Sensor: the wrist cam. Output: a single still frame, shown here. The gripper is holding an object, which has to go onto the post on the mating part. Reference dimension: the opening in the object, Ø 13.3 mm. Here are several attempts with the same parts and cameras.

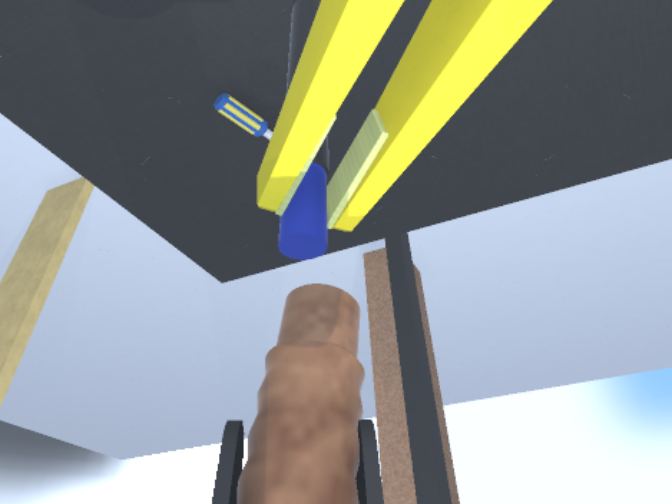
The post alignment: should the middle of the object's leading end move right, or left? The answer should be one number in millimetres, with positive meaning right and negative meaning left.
-4.8
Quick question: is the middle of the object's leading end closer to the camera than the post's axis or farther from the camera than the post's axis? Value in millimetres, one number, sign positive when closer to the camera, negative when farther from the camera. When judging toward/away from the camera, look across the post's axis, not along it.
+3.9
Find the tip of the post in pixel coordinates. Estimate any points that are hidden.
x=302, y=247
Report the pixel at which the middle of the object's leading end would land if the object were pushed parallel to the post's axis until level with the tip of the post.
x=322, y=238
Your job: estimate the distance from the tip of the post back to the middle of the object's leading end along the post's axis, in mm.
16.9

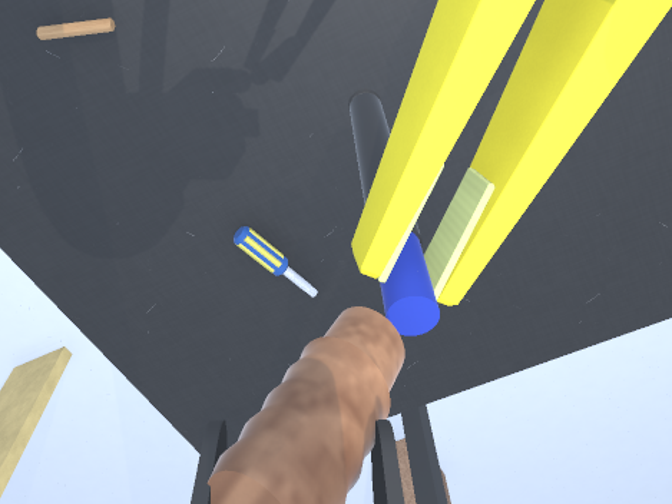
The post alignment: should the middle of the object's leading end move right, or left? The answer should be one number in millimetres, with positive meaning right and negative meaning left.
+10.8
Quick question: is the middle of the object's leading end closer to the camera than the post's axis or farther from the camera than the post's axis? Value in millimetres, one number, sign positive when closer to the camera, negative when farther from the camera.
-0.4
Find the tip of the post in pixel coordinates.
x=413, y=316
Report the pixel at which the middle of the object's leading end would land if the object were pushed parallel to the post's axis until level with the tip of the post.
x=367, y=324
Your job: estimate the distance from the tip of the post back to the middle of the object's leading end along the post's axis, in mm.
4.4
